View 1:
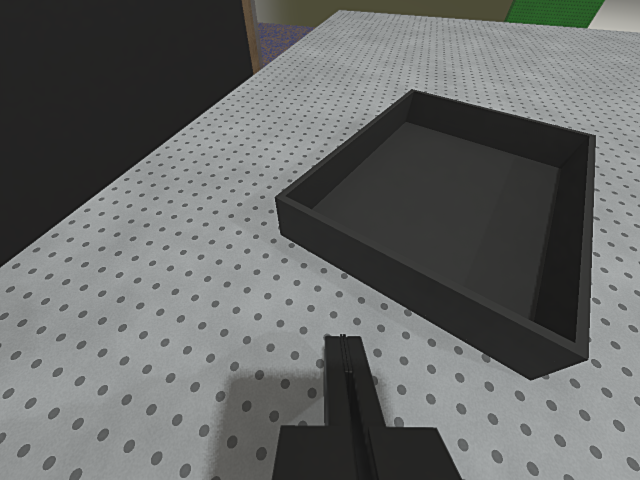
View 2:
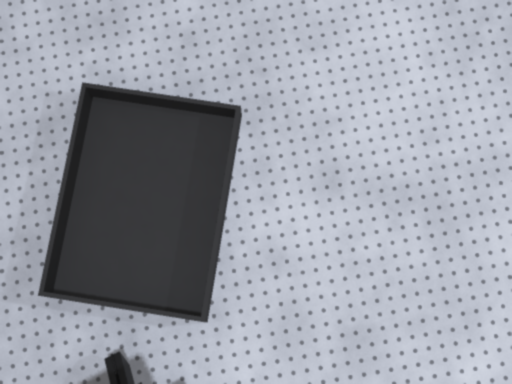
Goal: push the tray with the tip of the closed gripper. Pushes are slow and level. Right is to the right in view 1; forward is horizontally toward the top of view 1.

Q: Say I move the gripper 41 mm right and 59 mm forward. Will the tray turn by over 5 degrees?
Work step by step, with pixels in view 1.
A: The push goes from (341, 358) to (409, 246).
In view 1, it goes mostly up.
The center of mass is at (445, 189). Projected to the push's height, it's at (447, 185).
The push's line passes through the center of mass.
Pushing up, through the center of mass, slides it with almost no turn.
Answer: No

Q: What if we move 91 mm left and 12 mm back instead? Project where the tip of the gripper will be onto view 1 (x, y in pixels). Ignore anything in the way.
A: (99, 390)

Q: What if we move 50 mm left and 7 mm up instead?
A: (211, 352)

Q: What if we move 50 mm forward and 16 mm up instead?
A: (338, 238)

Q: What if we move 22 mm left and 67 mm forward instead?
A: (297, 234)

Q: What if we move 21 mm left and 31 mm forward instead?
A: (294, 289)
